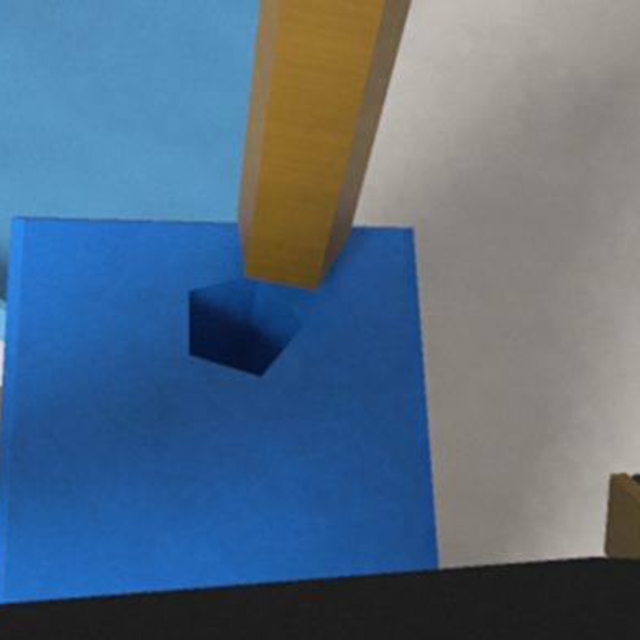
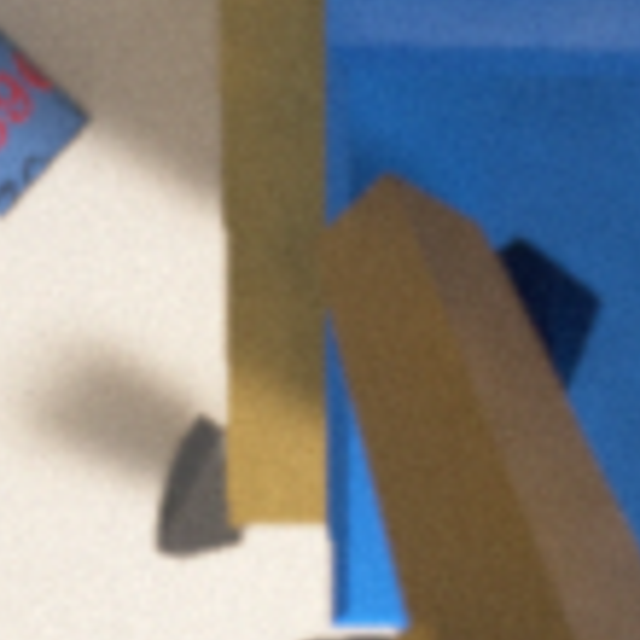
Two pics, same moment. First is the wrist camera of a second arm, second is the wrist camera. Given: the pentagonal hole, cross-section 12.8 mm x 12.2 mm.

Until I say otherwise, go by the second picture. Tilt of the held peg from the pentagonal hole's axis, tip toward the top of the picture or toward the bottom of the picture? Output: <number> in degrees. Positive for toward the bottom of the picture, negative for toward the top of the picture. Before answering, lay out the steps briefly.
Tip at (397, 259)
50 mm back along its center line: (484, 498)
If it were straight, that would be at (418, 479)
The difference has a component of 21.9 px toward the bottom of the picture
At about 17.65 px/mm, that's 21.9 / 17.65 = 1.2 mm
Its back end leans asin(1.2 / 50) = 1° that way, so its tip points toward the top of the picture
So: -1

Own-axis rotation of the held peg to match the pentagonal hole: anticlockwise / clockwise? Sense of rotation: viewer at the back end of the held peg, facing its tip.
clockwise

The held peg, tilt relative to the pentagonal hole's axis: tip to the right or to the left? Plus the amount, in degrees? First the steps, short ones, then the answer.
Tip at (397, 259)
50 mm back along its center line: (484, 498)
If it were straight, that would be at (418, 479)
The difference has a component of 65.8 px to the right
At about 18.39 px/mm, that's 65.8 / 18.39 = 3.6 mm
Its back end leans asin(3.6 / 50) = 4° that way, so its tip points to the left
So: 4° left

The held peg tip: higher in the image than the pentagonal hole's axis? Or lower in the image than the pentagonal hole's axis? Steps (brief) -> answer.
Tip at (397, 259), pentagonal hole at (516, 325)
Gap along the axis ≈ 2.1 mm
Pushed straight in, it lands at (397, 253)
Its miss has a component of 73.7 px toward the top of the picture
Scale that way ≈ 13.52 px/mm
Offset = 73.7 / 13.52 = 5.5 mm
So: higher
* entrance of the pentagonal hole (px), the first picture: (240, 323)
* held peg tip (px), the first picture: (289, 241)
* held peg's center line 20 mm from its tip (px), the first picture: (313, 113)
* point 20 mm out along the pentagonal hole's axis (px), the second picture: (536, 402)
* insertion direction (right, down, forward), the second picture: [-0.06, -0.46, 0.89]
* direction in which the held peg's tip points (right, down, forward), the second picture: [-0.13, -0.47, 0.87]
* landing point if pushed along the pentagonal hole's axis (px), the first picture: (287, 253)

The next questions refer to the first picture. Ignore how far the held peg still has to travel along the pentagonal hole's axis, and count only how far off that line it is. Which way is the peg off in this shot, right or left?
It's off to the right.

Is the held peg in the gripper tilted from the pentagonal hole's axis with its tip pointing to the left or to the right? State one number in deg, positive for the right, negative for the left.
1
